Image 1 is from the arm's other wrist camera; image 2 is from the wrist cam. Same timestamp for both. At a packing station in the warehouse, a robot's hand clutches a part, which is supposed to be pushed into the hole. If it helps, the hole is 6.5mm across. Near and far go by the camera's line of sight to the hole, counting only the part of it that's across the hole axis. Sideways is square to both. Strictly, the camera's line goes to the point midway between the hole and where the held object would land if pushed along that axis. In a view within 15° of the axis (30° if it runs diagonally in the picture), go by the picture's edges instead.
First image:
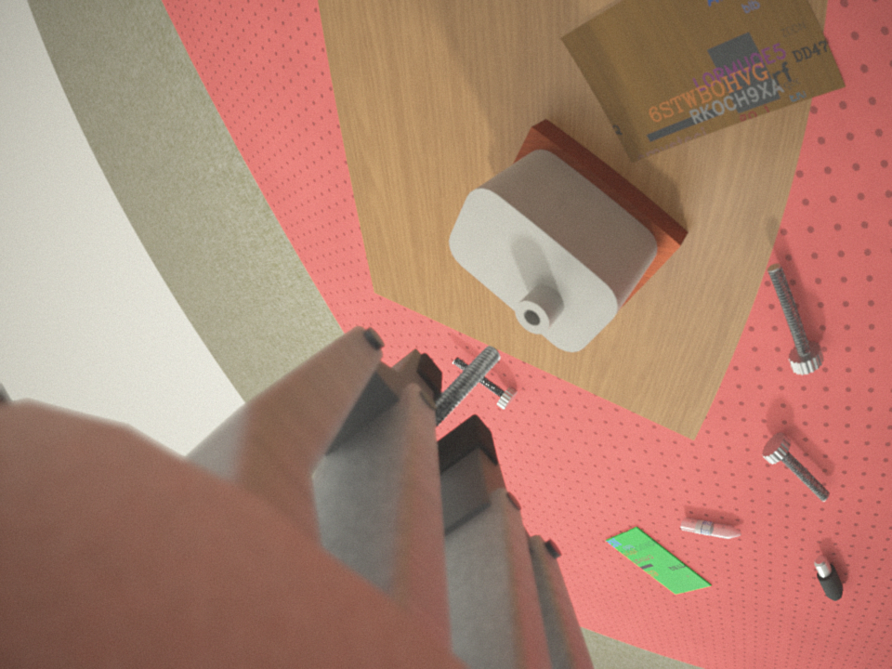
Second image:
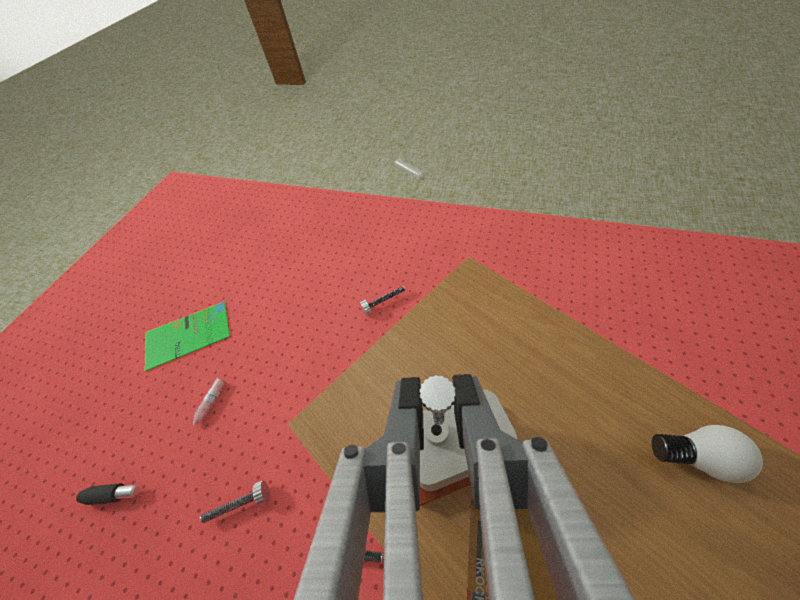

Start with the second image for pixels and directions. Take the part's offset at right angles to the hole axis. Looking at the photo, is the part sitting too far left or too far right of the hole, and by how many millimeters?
Too far right, 2 mm
